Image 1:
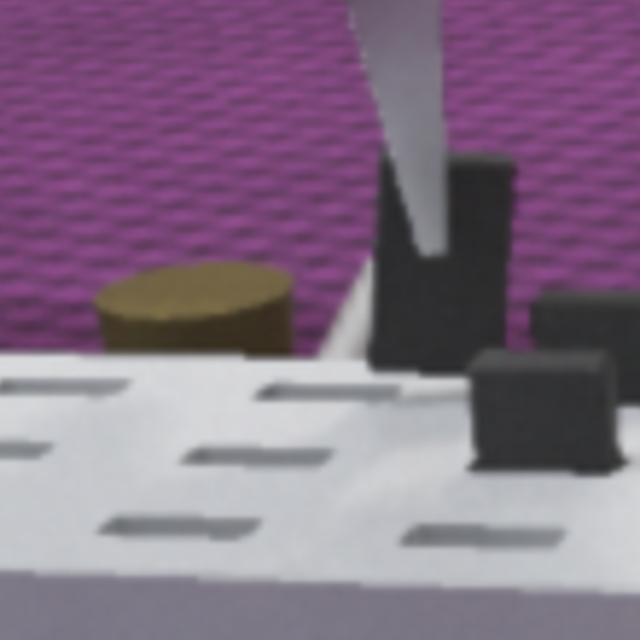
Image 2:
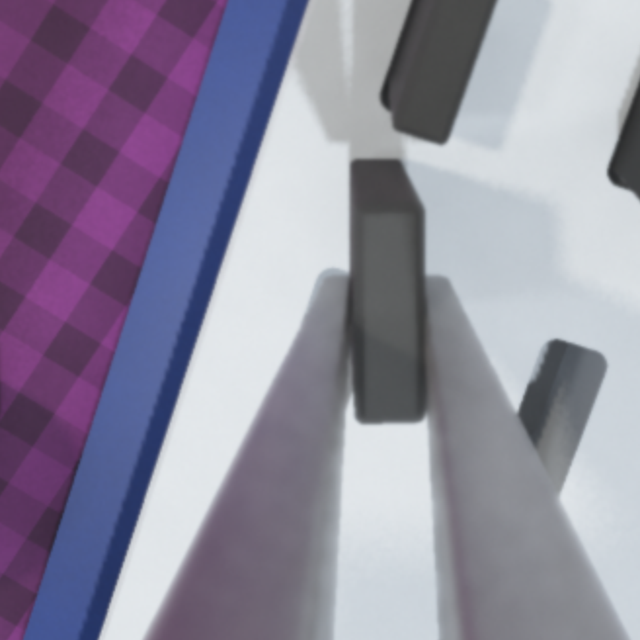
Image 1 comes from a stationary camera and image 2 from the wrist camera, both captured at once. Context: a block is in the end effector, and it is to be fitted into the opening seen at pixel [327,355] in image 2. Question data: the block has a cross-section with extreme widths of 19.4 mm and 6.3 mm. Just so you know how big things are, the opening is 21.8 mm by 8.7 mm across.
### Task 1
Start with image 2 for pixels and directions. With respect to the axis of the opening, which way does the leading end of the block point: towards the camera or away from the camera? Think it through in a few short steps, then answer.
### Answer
If it were straight, the block would be seen about 19° from end-on
It's seen about 12° from end-on
Its back end leans 19 - 12 = 7° towards the camera, so its leading end points away from the camera
So: away
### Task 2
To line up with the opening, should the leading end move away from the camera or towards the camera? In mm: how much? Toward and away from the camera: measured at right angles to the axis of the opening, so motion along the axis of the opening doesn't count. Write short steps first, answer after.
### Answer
Image 2: leading end at (376, 240), opening at (327, 355)
Image 1: leading end at (434, 372), opening at (326, 392)
Let g be the gap along the axis, d the offset away from image 2's camera, and s the offset to the right in image 2
s ≈ 5.2 mm
In image 2 it looks -13.2 mm out along the axis: 0.43 g + 0.9 d - 0.04 s = -13.2
In image 1 it looks 1.4 mm out along the axis: 0.96 g + 0.03 d - 0.29 s = 1.4
Solving: g = 3.5 mm, d = -16.1 mm
So: 16.1 mm away
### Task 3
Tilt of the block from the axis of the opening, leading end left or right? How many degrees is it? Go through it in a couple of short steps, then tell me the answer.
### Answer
Leading end at (376, 240)
30 mm back along its center line: (388, 308)
If it were straight, that would be at (378, 354)
The difference has a component of 8.8 px right
At about 11.21 px/mm, that's 8.8 / 11.21 = 0.8 mm
Its back end leans asin(0.8 / 30) = 2° that way, so its leading end points left
So: 2° left
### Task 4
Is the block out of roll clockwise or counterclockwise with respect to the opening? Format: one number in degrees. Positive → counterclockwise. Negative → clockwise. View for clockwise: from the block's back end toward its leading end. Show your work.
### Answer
Across its leading end, its midline runs from (356, 240) to (395, 240)
Matched to the opening, that would run from (357, 234) to (394, 246)
So it's rolled about 19° counterclockwise
So: 19
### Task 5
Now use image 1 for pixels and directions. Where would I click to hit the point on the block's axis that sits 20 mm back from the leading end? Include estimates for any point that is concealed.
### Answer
(442, 238)
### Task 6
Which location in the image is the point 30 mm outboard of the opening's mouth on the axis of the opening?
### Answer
(308, 191)
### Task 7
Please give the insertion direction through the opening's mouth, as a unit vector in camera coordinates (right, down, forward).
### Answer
[0.08, 0.98, 0.20]
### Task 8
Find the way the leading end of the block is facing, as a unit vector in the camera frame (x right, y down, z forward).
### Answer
[-0.06, 0.97, 0.24]
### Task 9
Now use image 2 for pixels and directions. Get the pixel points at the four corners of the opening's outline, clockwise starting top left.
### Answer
(321, 263), (389, 284), (333, 445), (266, 424)
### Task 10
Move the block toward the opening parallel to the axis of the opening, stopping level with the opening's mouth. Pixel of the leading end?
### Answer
(375, 230)
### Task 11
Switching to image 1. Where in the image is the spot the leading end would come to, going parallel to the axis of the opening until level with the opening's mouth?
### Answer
(436, 396)
